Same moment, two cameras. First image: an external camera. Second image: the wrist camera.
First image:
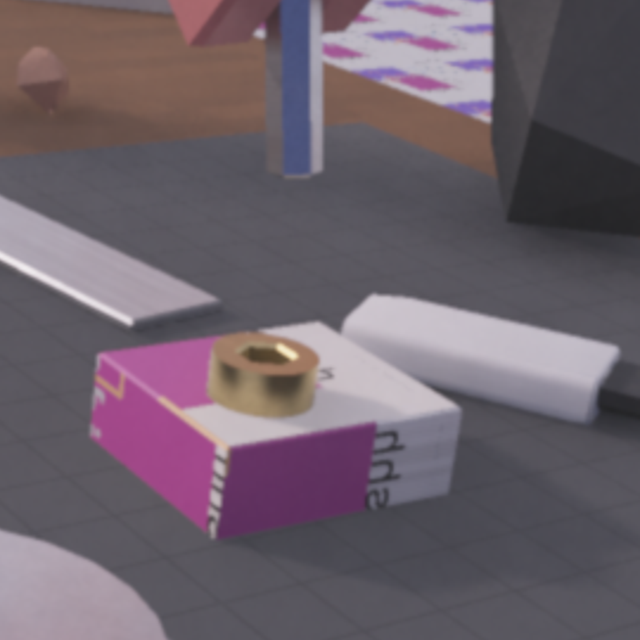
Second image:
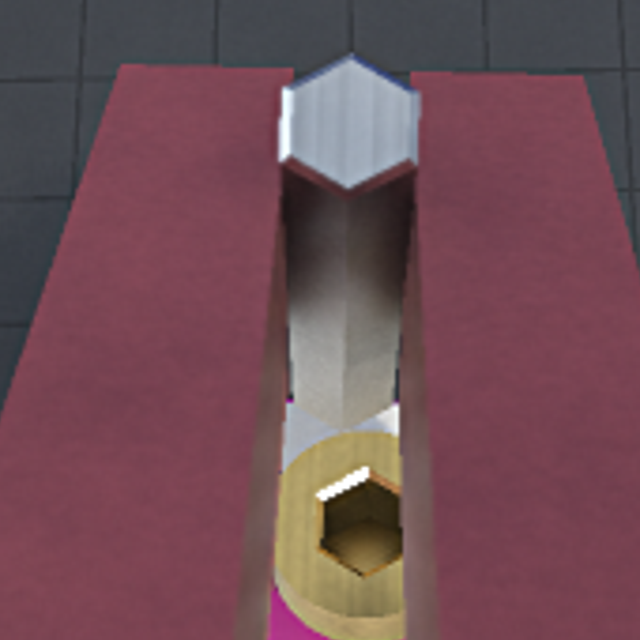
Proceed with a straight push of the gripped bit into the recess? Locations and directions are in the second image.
No. Tilt the gripped bit's top 10° to the far side, pivoting on its lower end. Move the gripped bit 0.1 cm right. Then slide it straight in.
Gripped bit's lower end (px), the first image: (294, 174)
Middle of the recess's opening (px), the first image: (265, 353)
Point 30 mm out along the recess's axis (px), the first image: (291, 145)
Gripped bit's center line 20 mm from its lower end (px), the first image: (293, 24)
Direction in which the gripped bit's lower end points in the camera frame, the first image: [0.05, 0.97, 0.24]
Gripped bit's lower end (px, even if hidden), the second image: (343, 379)
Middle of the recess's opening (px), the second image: (365, 522)
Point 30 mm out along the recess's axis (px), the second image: (355, 357)
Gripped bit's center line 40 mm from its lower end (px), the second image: (348, 181)
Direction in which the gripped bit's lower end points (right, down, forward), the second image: [0.01, 0.31, 0.95]
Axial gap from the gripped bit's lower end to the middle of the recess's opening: 2.6 cm
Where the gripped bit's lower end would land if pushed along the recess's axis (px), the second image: (353, 519)
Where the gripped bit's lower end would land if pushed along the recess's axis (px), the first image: (271, 353)

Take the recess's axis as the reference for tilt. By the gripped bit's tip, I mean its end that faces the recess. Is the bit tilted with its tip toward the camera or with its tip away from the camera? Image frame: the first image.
It's tilted 6° with its tip toward the camera.

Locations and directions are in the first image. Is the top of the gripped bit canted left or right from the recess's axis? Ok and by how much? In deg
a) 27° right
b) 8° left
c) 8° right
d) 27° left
b

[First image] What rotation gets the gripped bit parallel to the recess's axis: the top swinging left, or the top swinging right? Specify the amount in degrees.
Right, 8°
